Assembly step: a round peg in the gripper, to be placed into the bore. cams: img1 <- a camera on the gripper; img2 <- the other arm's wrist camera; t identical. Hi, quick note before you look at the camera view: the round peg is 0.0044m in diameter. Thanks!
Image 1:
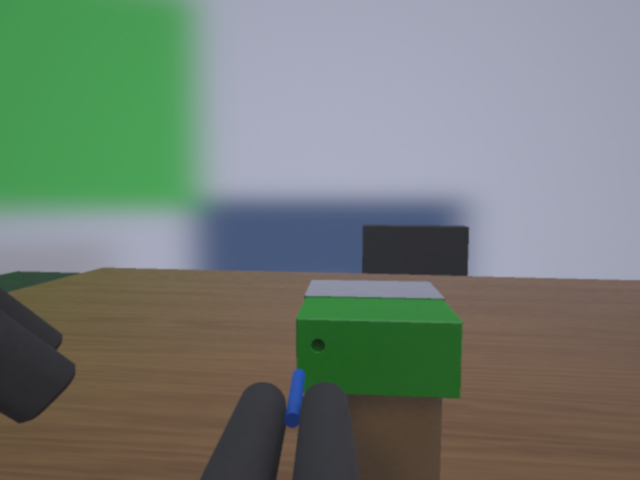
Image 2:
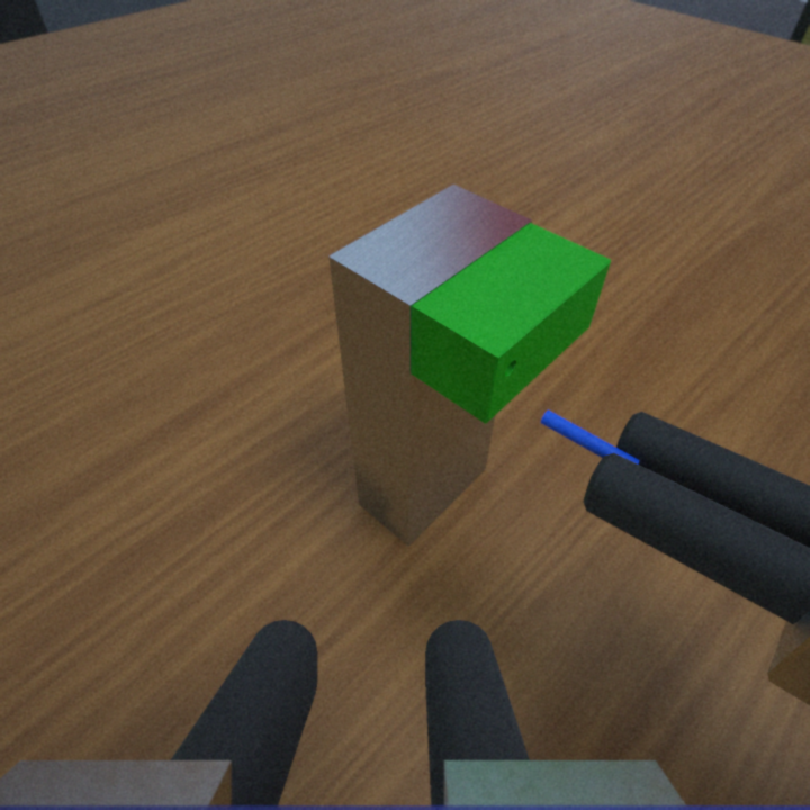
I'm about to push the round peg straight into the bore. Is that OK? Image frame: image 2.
No. Swing the round peg's rear end 2.8° toward the bottom of the picture and 2.6° toward the viewer, pivoting on its leading end. Shift the round peg 6.8 mm toward the top of the picture. Then slide it straight in.
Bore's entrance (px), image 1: (317, 345)
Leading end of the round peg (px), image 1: (298, 375)
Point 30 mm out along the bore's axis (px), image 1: (309, 380)
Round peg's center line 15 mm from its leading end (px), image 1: (295, 396)
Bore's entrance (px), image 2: (510, 368)
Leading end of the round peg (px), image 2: (544, 416)
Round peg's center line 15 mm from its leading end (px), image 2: (591, 442)
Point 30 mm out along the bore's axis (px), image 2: (597, 421)
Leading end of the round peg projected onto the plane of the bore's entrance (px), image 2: (498, 387)
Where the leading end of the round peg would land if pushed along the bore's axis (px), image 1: (304, 356)

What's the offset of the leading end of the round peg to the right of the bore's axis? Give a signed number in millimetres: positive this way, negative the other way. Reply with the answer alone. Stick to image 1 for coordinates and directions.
-4.0

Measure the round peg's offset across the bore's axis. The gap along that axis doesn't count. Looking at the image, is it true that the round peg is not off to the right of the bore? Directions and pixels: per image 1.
Yes
